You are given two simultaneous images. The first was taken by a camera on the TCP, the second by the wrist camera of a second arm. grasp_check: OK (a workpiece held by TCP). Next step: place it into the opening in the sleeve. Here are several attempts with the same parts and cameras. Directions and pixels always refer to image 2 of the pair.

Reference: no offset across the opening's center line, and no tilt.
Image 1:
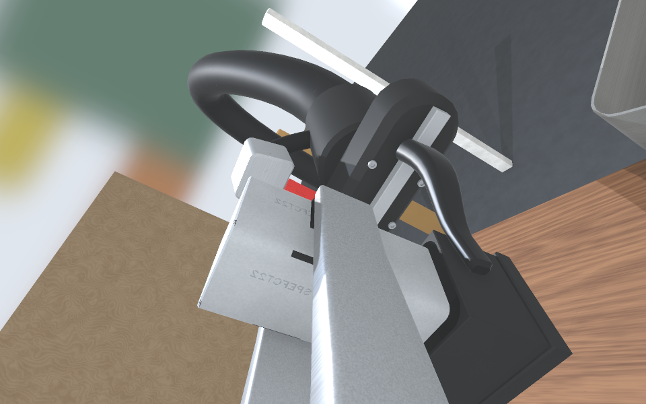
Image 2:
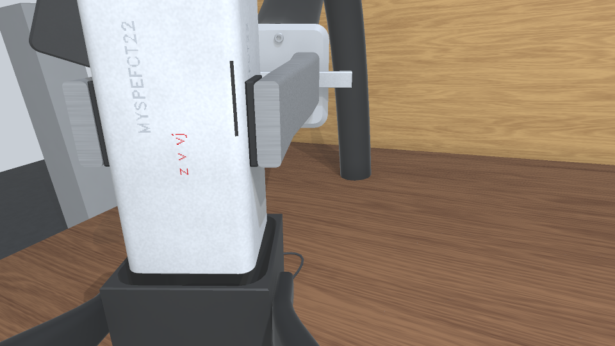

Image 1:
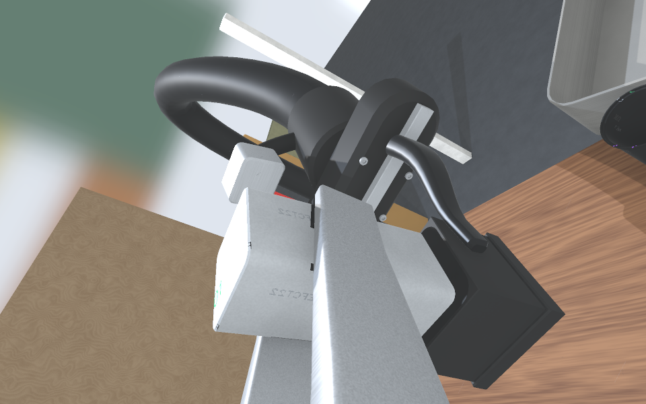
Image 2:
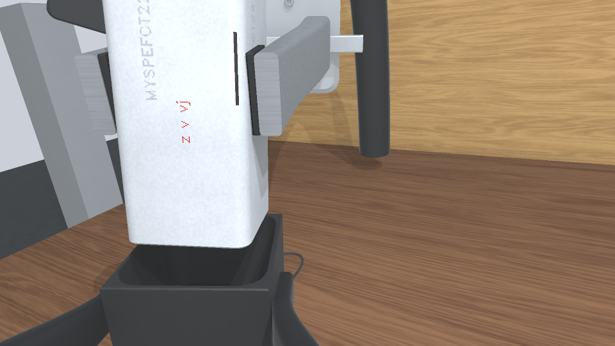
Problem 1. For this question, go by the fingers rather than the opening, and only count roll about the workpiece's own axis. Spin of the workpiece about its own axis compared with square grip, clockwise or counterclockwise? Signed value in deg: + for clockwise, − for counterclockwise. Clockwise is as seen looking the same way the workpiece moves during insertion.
-0.1
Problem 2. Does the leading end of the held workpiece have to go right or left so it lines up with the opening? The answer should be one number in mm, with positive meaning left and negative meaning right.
0.7
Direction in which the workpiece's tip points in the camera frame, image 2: [-0.01, 0.97, 0.24]
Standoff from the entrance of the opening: 6.0 mm

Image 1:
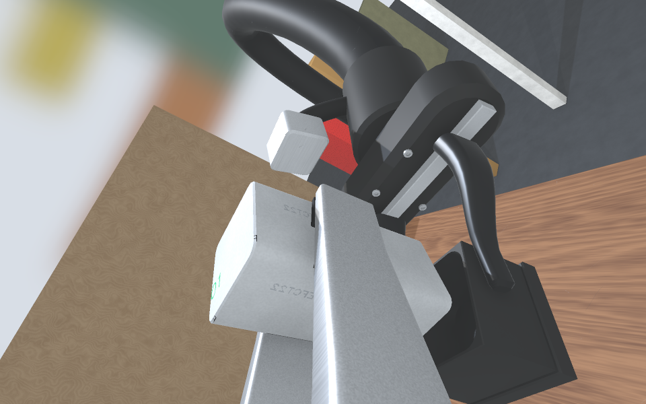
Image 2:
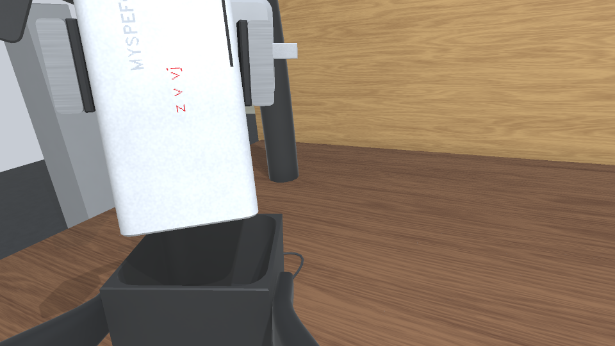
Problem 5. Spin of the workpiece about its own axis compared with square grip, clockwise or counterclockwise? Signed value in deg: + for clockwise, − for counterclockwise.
0.3
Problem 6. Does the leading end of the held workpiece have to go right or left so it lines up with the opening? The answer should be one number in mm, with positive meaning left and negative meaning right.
-1.9
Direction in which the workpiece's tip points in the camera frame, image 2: [0.10, 0.98, 0.18]
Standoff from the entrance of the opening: 13.5 mm

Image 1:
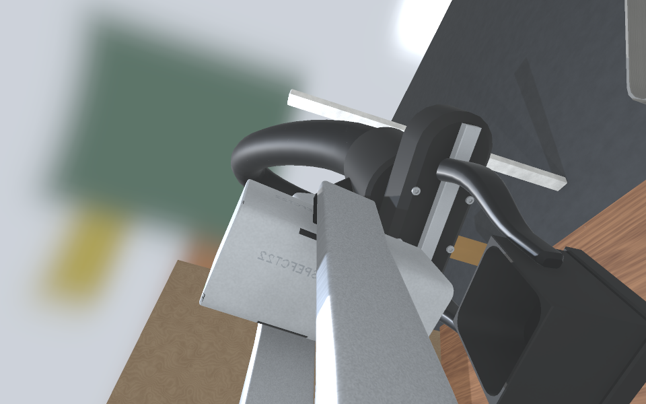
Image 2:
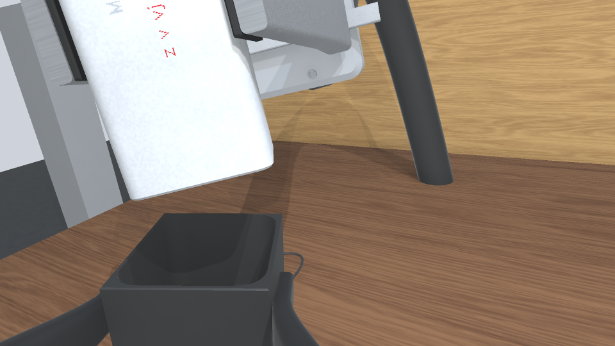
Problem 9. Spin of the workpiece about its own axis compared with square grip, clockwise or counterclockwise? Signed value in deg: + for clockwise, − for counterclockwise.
-15.7
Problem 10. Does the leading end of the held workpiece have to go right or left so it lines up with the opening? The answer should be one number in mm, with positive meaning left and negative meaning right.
4.0
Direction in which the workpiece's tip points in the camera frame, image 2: [0.22, 0.95, 0.24]
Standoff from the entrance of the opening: 28.2 mm

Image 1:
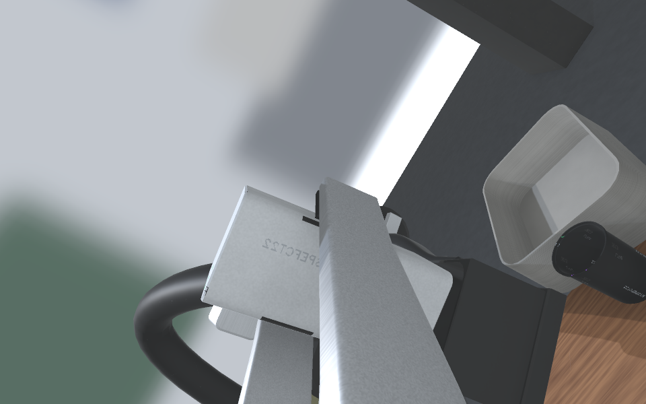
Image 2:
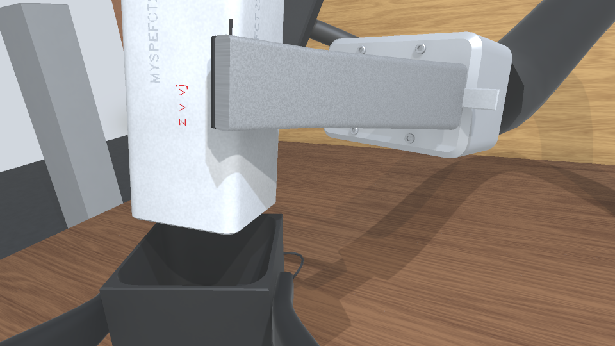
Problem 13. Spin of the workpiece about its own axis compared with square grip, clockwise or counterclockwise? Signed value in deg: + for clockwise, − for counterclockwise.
-27.7
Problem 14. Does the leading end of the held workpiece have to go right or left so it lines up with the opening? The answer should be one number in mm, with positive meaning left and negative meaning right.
2.2
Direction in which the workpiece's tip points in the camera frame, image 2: [-0.06, 0.97, 0.23]
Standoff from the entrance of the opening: 9.1 mm

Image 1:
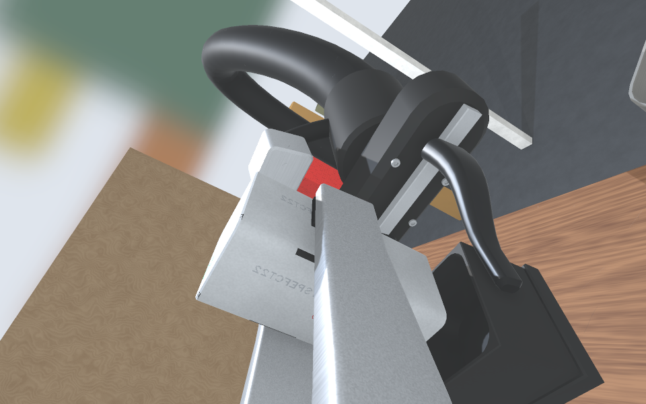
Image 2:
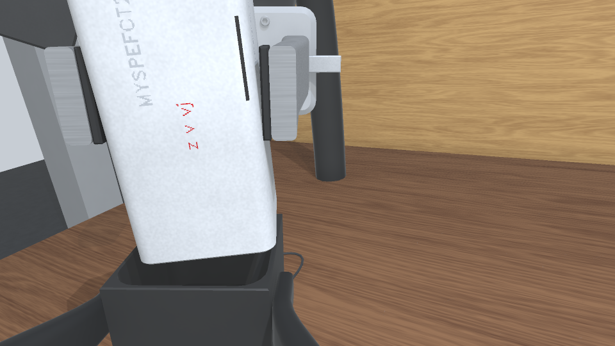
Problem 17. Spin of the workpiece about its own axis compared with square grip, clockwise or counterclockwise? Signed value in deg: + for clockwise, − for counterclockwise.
0.0
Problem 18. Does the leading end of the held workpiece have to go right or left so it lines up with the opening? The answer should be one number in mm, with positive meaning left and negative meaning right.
3.9
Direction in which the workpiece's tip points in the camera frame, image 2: [0.08, 0.93, 0.36]
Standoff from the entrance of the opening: 9.4 mm
